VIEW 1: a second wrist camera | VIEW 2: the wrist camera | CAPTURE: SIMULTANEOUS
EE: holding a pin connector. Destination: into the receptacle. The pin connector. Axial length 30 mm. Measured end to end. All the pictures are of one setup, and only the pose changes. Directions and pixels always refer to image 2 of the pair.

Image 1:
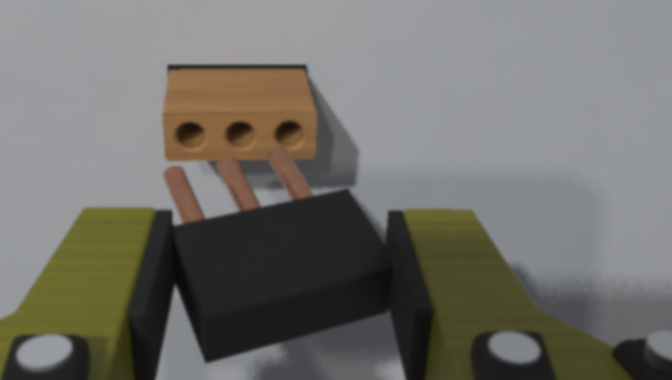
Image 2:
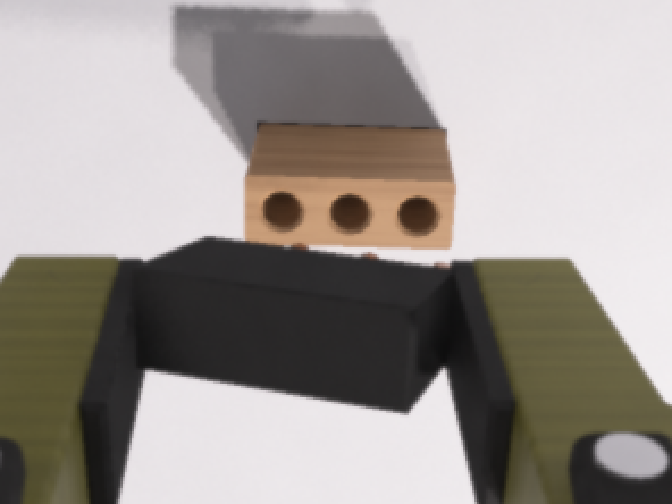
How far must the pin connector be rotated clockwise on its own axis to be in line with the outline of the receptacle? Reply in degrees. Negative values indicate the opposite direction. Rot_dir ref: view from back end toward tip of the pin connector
0

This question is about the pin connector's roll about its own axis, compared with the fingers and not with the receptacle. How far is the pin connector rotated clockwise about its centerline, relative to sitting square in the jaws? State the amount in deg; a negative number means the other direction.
3

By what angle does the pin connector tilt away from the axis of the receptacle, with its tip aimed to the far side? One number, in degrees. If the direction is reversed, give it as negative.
13

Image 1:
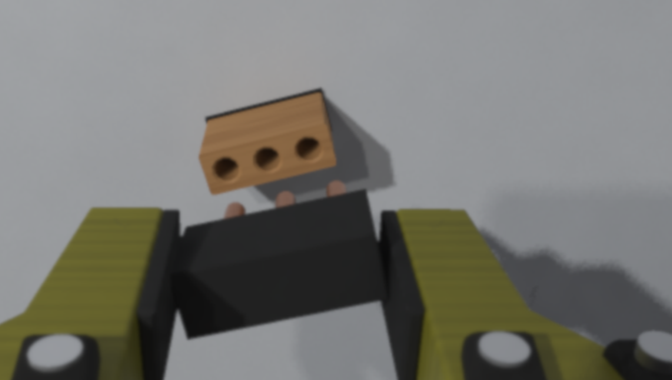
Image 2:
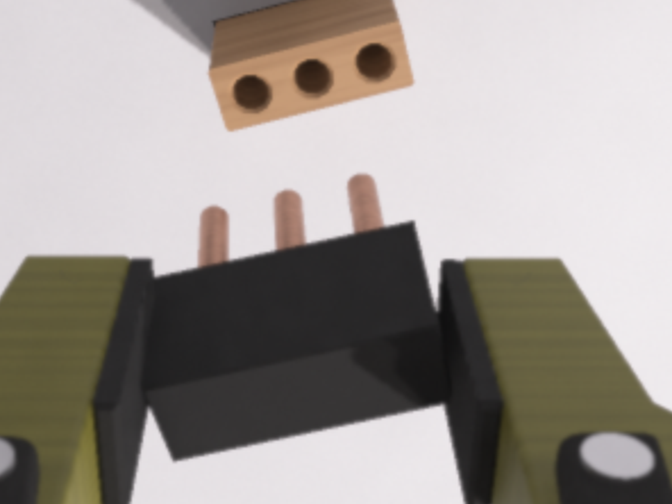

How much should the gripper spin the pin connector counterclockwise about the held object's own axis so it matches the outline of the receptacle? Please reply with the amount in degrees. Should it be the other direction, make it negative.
2

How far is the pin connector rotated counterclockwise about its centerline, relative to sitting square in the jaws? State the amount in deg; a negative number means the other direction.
14

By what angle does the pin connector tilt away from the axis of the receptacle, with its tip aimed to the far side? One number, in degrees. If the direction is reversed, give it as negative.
-6

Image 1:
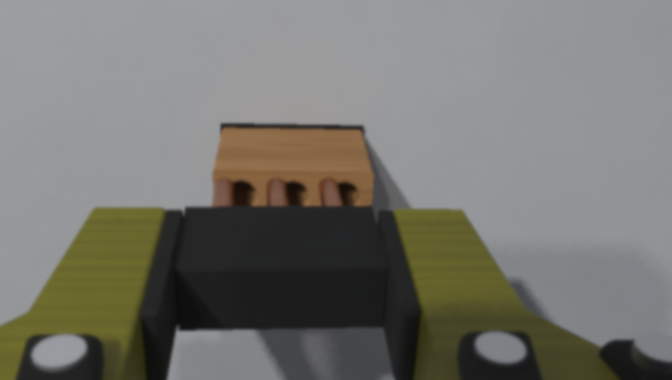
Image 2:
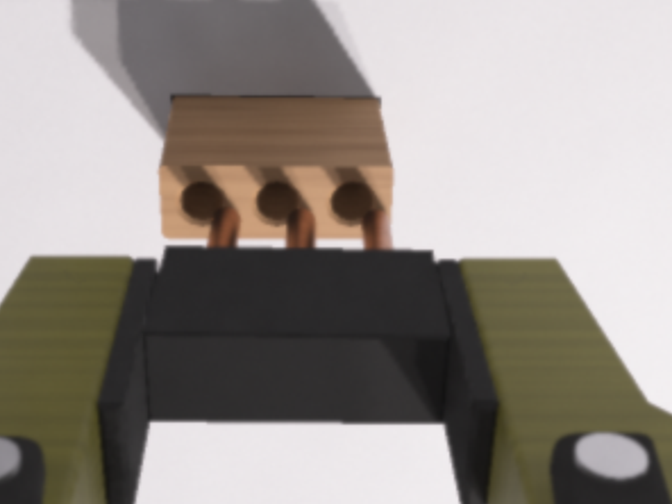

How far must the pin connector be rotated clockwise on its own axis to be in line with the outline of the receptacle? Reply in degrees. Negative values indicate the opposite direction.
0

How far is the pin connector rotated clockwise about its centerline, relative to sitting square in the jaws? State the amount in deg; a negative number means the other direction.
0

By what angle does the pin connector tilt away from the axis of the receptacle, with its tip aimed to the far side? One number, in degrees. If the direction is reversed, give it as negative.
3

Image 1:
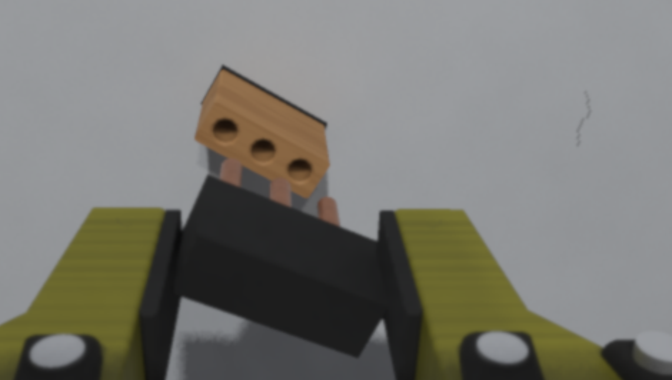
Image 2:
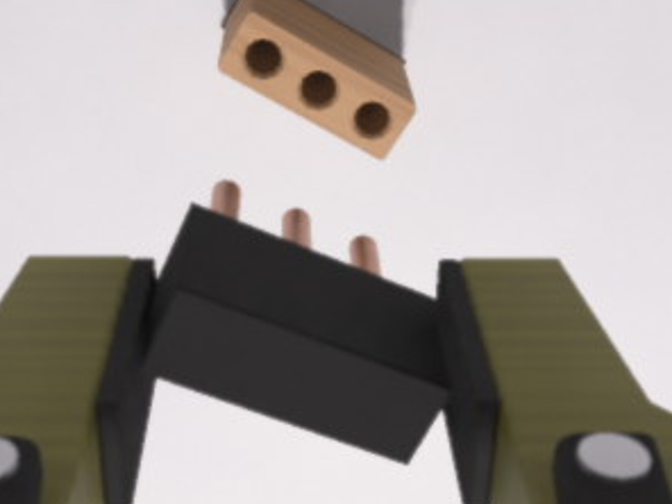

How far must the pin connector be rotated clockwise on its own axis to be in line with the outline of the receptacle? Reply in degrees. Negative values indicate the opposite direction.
6

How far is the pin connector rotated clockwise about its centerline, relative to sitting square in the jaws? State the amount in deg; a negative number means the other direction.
24

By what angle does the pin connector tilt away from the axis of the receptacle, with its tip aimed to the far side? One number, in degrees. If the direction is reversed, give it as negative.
0

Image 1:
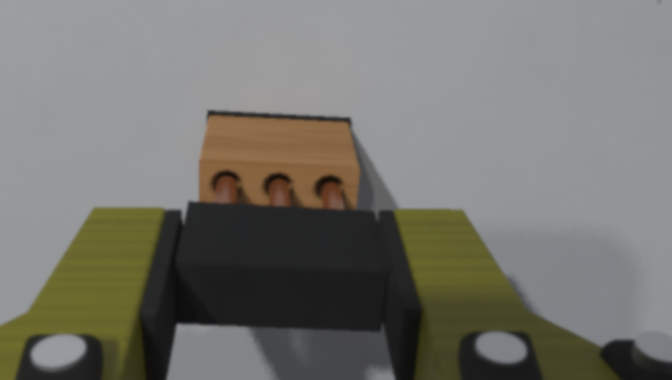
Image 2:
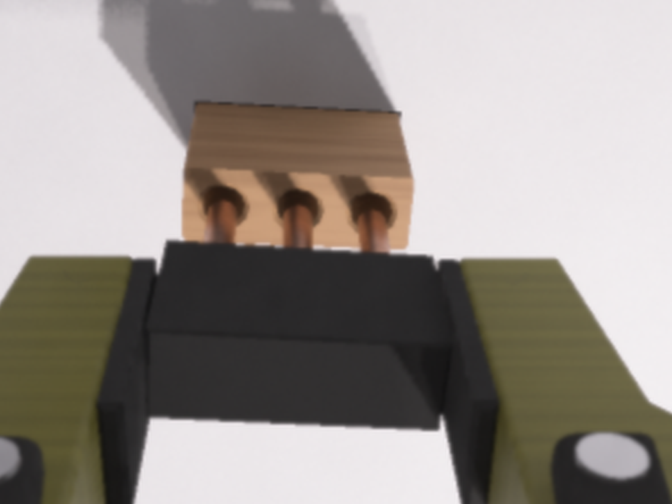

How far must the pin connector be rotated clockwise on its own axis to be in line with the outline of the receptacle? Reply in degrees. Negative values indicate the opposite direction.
-1

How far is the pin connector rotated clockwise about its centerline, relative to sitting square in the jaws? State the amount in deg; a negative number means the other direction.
3

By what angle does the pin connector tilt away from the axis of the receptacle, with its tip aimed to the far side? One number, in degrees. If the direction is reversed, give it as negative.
0

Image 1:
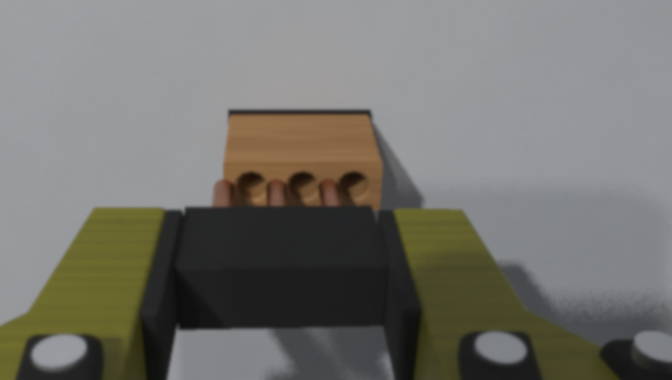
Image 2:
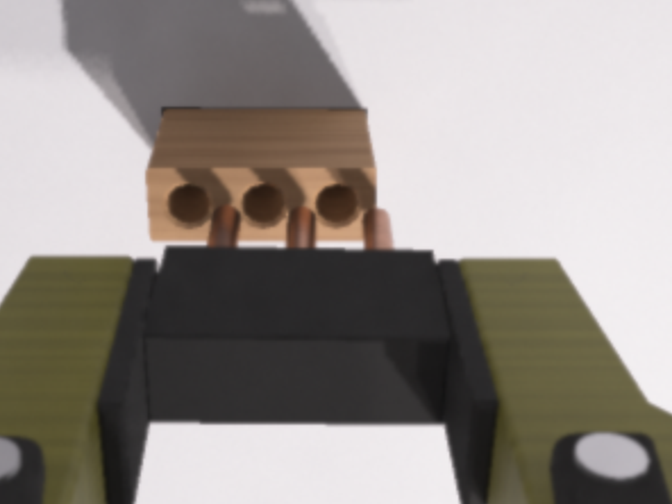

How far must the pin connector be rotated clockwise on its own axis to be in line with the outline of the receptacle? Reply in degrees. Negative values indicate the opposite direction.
-1

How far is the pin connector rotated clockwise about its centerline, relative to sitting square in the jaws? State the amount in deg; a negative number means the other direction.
0

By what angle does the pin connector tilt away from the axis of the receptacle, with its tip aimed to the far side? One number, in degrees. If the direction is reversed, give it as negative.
-2
